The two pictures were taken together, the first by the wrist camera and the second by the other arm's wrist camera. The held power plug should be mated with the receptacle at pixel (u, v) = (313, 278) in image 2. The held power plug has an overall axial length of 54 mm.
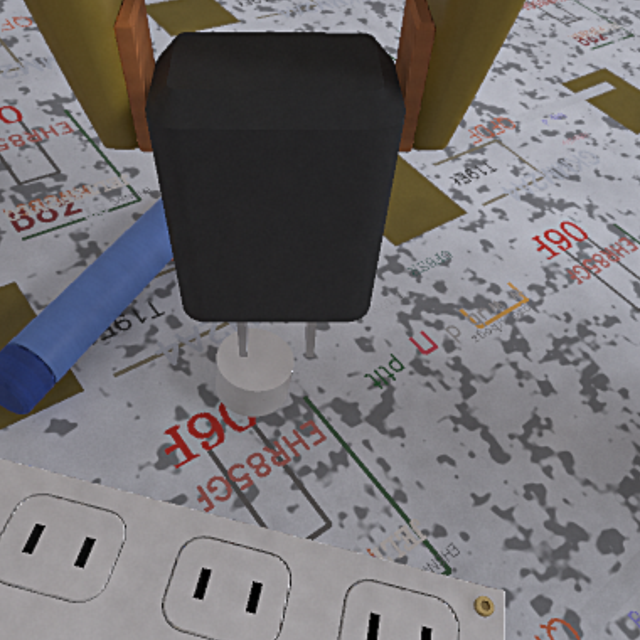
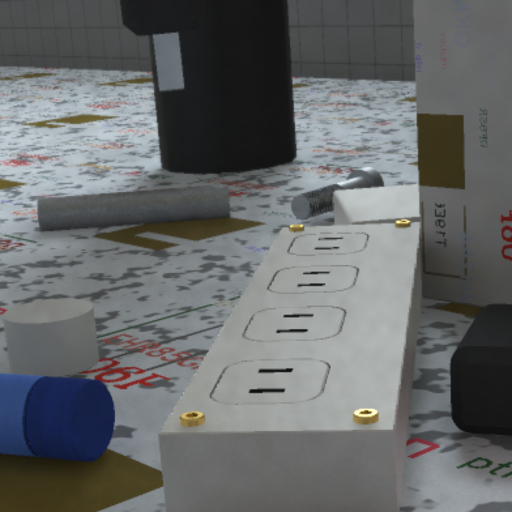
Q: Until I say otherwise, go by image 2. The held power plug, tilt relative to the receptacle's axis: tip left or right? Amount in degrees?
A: 1° right

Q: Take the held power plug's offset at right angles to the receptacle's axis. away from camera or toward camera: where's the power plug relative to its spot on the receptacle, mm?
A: away from camera, 4 mm

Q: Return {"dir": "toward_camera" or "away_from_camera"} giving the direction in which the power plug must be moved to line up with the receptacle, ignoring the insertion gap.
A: {"dir": "toward_camera"}

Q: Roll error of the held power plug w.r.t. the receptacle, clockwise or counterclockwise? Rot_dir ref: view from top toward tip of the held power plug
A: Counterclockwise

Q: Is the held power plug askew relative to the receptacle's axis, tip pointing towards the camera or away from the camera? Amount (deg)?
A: 7° away

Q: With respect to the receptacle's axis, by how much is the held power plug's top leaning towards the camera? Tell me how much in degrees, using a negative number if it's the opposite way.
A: 7

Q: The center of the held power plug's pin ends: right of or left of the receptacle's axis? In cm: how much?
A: 3.3 cm left
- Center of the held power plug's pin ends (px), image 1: [276, 345]
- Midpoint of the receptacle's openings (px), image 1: [228, 590]
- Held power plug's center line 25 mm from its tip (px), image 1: [276, 246]
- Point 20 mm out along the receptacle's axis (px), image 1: [232, 565]
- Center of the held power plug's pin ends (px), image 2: [171, 84]
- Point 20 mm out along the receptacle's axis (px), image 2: [309, 204]
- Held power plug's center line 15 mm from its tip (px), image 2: [164, 24]
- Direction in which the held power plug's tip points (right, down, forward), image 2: [0.09, 0.90, 0.43]
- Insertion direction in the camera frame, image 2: [0.07, 0.94, 0.33]
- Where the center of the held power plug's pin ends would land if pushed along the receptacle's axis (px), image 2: [189, 284]
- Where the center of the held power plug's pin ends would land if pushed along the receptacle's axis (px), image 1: [254, 465]

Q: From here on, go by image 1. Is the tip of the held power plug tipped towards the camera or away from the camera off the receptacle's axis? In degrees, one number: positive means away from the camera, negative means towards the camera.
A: -1
